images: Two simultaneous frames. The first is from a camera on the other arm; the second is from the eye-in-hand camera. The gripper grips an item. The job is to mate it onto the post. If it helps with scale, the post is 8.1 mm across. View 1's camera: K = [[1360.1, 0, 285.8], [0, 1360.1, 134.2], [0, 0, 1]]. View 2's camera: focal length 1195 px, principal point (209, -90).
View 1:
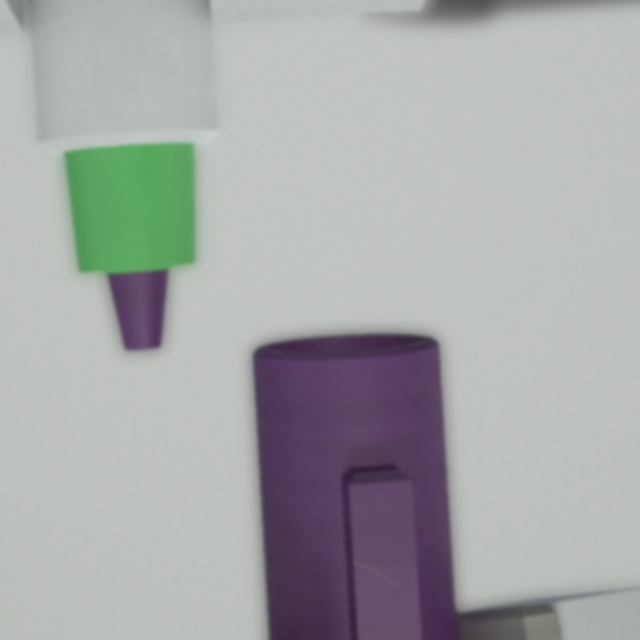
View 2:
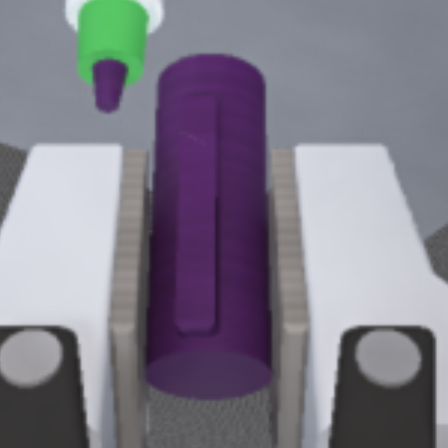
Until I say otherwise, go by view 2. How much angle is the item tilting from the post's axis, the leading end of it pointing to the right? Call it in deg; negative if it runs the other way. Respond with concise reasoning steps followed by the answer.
Leading end at (211, 82)
30 mm back along its center line: (208, 368)
If it were straight, that would be at (211, 366)
The difference has a component of 3.2 px to the left
At about 11.39 px/mm, that's 3.2 / 11.39 = 0.3 mm
Its tail end leans asin(0.3 / 30) = 1° that way, so its leading end points to the right
Final answer: +1
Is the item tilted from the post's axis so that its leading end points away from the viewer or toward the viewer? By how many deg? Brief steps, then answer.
If it were straight, the item would be seen about 55° from end-on
It's seen about 56° from end-on
Its tail end leans 56 - 55 = 1° away from the viewer, so its leading end points toward the viewer
Final answer: 1° toward
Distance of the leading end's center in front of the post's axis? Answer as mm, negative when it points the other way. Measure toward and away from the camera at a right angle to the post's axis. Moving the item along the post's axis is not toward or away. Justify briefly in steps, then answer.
View 2: leading end at (211, 82), post at (107, 106)
View 1: leading end at (345, 341), post at (143, 350)
Let g be the gap along the axis, d the offset away from view 2's camera, and s the offset to the right in view 2
s ≈ 10.9 mm
In view 2 it looks -3.0 mm out along the axis: 0.83 g + 0.56 d - 0.03 s = -3.0
In view 1 it looks 0.5 mm out along the axis: 1.0 g - 0.09 d - 0.02 s = 0.5
Solving: g = 0.3 mm, d = -5.2 mm
Final answer: +5.2
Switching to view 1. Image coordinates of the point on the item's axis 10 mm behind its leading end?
(355, 512)
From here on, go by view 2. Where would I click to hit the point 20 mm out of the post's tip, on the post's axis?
(95, 280)
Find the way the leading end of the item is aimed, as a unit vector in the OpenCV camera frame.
[0.01, -0.74, 0.67]
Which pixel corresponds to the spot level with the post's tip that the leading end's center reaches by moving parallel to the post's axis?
(211, 80)
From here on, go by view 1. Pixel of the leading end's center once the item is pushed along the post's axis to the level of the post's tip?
(344, 337)
